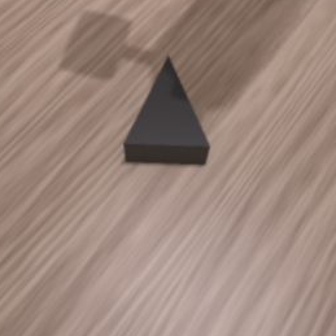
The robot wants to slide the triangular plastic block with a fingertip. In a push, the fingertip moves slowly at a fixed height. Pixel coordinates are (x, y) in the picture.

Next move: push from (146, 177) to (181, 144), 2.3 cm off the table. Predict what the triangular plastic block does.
It slides, and turns counterclockwise by about 15° (seen from above).
